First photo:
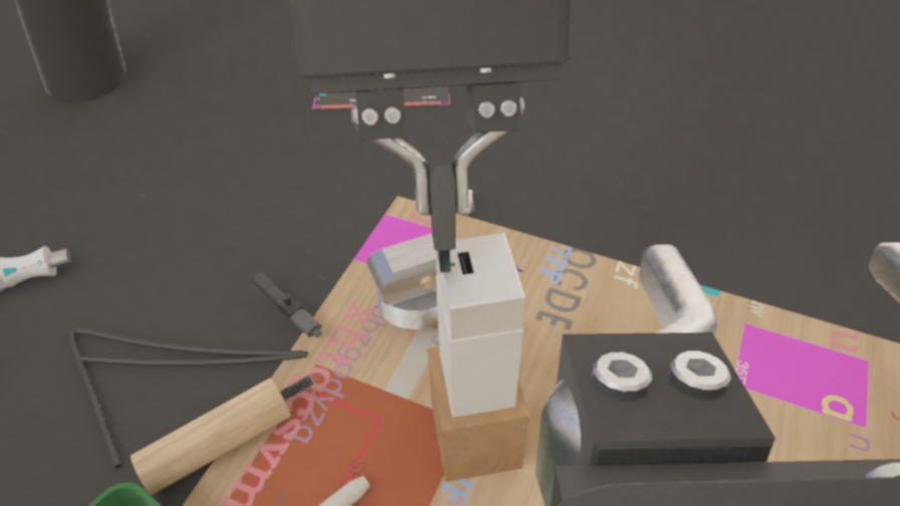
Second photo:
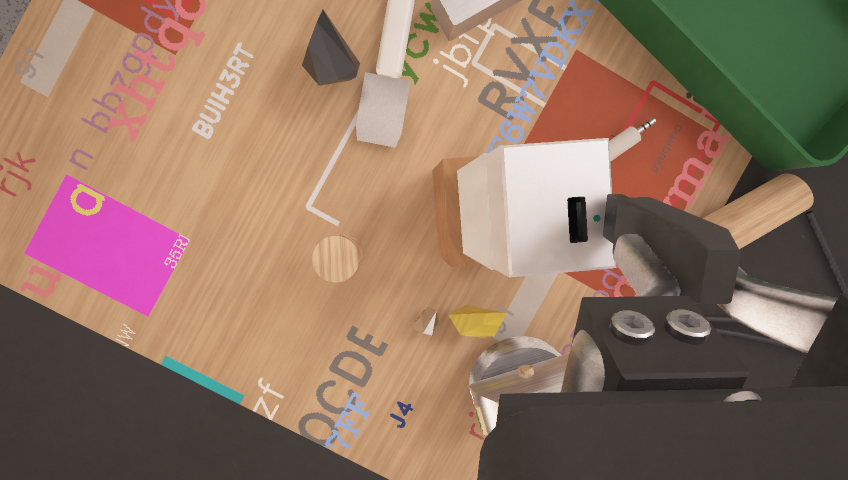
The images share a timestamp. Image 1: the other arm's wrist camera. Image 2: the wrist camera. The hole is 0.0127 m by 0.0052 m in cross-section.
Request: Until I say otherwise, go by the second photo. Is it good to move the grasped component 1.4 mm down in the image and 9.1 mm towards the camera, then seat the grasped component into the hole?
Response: Not yet. Swing the grasped component's back end 13° up in the image, pivoting on its tip. Twist it 4° counterclockwise, as seen from its back end. Then make that move, and slide it straight in.
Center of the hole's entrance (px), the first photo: x=465, y=262
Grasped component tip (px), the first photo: x=444, y=264
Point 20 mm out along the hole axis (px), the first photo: x=465, y=230
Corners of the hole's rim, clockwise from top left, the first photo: x=456, y=252, x=468, y=251, x=474, y=273, x=462, y=275
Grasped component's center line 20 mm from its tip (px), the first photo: x=443, y=223
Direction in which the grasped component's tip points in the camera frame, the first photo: [0.01, 0.82, 0.58]
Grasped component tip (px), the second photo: x=612, y=215
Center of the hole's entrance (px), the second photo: x=577, y=219
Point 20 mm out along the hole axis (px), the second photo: x=608, y=221
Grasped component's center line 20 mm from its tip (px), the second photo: x=646, y=235
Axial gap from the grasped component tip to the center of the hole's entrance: 1.7 mm
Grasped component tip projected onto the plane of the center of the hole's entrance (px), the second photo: x=609, y=215
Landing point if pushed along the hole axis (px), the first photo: x=444, y=266
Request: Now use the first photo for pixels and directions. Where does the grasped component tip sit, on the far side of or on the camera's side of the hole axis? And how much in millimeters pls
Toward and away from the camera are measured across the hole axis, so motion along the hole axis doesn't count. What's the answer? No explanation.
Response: 2.0 mm to the camera's side
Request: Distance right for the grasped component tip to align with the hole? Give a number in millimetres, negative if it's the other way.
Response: 9.0
